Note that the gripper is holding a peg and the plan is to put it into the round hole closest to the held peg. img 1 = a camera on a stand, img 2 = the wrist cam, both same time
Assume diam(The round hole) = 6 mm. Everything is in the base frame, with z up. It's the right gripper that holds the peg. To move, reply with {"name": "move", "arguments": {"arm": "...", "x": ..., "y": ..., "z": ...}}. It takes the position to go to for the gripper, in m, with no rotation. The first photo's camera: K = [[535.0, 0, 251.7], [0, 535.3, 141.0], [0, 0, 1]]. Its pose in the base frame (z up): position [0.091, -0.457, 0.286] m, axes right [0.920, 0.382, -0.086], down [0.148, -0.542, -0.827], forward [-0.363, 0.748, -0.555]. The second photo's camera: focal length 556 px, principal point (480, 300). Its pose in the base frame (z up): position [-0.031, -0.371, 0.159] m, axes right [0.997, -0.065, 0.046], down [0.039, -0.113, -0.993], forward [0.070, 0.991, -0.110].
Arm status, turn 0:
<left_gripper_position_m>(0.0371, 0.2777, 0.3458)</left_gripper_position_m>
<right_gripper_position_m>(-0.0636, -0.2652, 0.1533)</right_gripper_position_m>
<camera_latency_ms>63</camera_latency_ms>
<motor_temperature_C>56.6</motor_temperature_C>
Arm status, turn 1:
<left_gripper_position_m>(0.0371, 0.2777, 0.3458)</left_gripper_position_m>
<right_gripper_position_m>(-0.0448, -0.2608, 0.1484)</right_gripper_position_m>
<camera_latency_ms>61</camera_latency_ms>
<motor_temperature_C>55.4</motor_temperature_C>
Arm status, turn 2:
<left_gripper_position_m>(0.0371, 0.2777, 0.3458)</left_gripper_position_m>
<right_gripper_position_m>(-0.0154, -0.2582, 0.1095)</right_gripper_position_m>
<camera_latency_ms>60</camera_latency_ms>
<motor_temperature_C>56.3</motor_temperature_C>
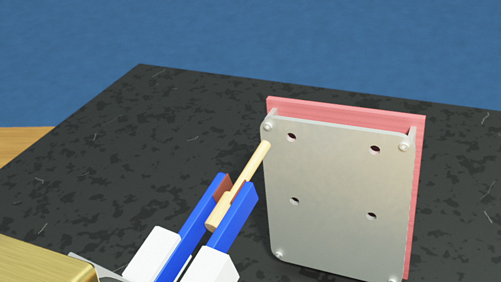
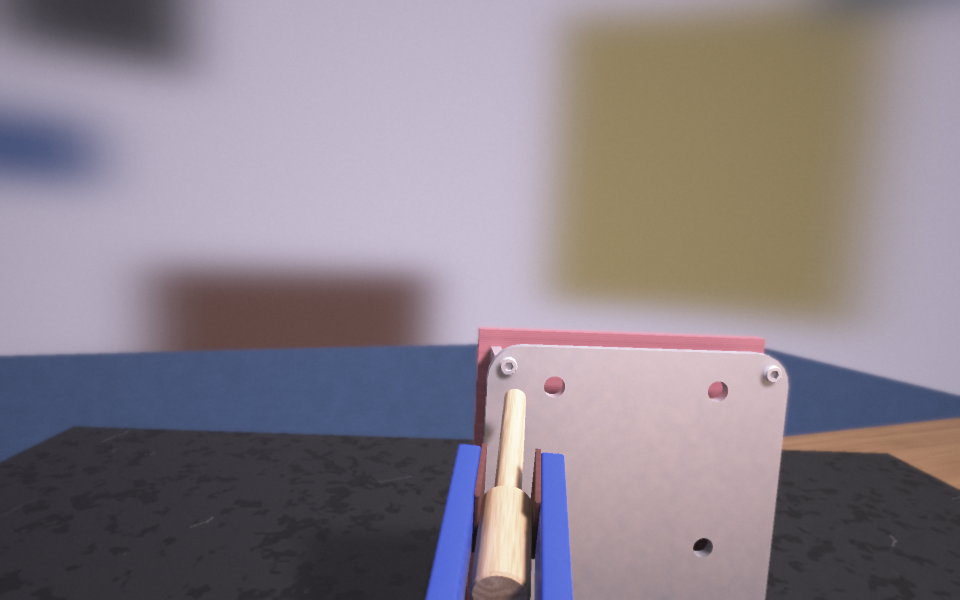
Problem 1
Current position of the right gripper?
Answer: (-0.0154, -0.2582, 0.1095)
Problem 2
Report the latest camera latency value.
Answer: 60 ms
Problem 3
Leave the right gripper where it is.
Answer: {"name": "move", "arguments": {"arm": "right", "x": -0.0154, "y": -0.2582, "z": 0.1095}}
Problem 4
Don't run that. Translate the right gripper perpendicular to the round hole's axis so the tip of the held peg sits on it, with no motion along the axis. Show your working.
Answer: Now at (-0.0154, -0.2582, 0.1095)
Move by (0.0121, 0.0000, 0.0012)
x: -0.0154 + 0.0121 = -0.0033
y: -0.2582 + 0.0000 = -0.2582
z: 0.1095 + 0.0012 = 0.1107
Final answer: {"name": "move", "arguments": {"arm": "right", "x": -0.0033, "y": -0.2582, "z": 0.1107}}
